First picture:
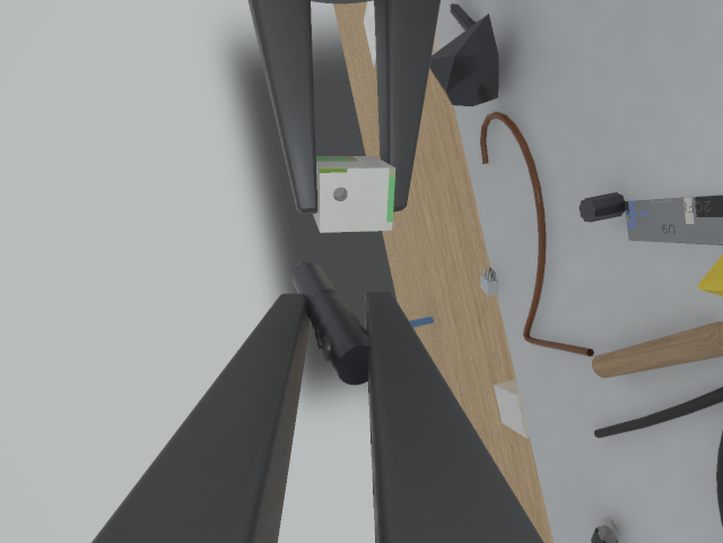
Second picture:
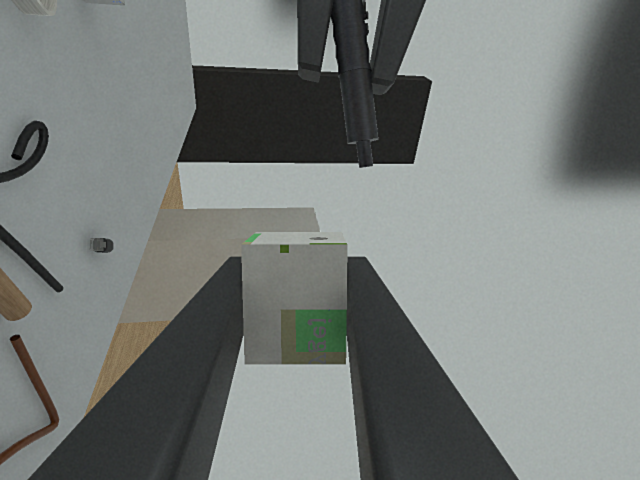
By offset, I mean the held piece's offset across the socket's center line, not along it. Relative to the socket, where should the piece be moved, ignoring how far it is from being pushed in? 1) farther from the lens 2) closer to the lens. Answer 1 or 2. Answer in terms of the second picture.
2
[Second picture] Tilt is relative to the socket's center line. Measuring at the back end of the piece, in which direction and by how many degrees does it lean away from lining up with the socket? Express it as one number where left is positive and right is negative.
+7.9°
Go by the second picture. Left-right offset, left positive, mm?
-13 mm
